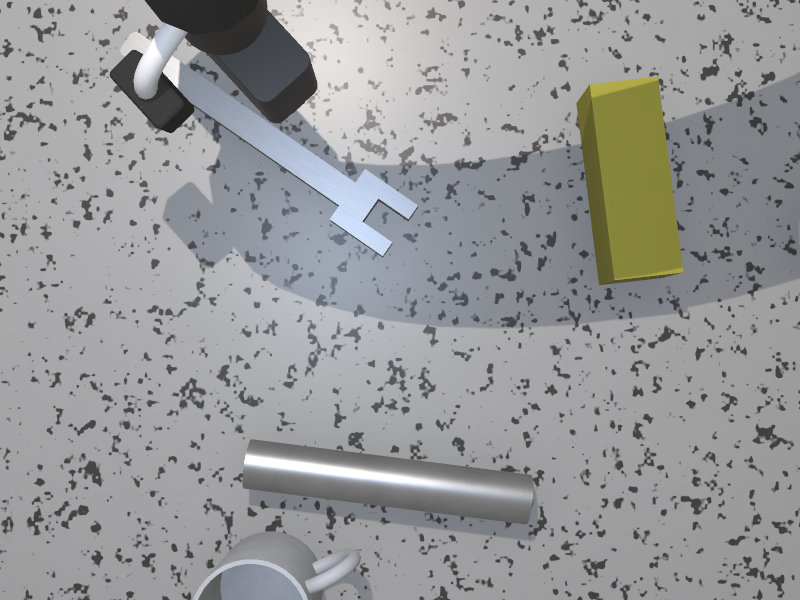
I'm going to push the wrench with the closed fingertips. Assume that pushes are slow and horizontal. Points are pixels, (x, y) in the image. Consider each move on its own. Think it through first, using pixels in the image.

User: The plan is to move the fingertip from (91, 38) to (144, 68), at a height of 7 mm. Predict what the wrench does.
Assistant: Center of mass: (276, 145)
Looking along the push, its line passes 2 mm left of the center of mass.
That leaves almost no lever to turn it.
Answer: It slides along with almost no turn.

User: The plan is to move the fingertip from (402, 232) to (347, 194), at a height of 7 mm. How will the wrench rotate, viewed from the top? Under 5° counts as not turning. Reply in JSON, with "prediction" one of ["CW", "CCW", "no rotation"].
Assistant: Center of mass: (276, 145)
The line of the push goes through the center of mass.
That leaves almost no lever to turn it.
Answer: {"prediction": "no rotation"}

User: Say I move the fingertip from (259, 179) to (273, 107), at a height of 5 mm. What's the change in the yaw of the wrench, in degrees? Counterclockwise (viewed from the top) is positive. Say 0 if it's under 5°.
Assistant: Center of mass: (276, 145)
Looking along the push, its line passes 8 mm left of the center of mass.
Pushing on the left turns it clockwise.
Answer: -14

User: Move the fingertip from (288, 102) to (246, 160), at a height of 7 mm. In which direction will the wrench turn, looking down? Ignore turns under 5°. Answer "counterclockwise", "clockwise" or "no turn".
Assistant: Center of mass: (276, 145)
Looking along the push, its line passes 12 mm right of the center of mass.
Pushing on the right turns it counterclockwise.
Answer: counterclockwise

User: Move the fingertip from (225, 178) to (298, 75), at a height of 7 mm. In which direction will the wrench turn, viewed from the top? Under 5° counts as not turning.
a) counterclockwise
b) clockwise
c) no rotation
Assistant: Center of mass: (276, 145)
Looking along the push, its line passes 17 mm left of the center of mass.
Pushing on the left turns it clockwise.
Answer: b

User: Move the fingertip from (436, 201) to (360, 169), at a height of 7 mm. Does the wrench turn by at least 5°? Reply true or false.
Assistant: Center of mass: (276, 145)
Looking along the push, its line passes 9 mm right of the center of mass.
The fingertip meets that side 79° from head-on, so it slides along it, and the force ends up near the center of mass.
Answer: false
